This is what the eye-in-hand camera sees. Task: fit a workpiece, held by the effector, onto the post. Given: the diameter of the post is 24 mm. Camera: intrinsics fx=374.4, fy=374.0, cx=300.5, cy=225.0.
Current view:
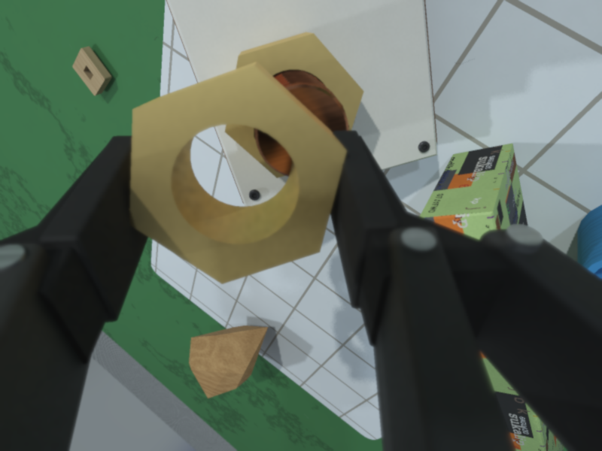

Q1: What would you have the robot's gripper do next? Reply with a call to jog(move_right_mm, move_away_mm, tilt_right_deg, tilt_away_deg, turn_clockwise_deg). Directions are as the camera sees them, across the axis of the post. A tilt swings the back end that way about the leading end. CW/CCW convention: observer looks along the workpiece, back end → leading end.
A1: jog(15.1, -4.3, 0, 3, 0)
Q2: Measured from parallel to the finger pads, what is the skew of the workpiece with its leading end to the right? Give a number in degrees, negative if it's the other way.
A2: -1
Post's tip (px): (302, 134)
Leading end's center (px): (242, 159)
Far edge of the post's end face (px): (304, 176)
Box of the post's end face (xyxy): [257, 87, 346, 176]
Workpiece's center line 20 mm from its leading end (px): (236, 187)
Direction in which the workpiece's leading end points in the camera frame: [-0.09, -0.43, 0.90]
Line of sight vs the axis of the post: 16 deg
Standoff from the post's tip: 2 mm
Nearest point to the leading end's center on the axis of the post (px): (303, 137)
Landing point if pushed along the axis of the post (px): (242, 157)
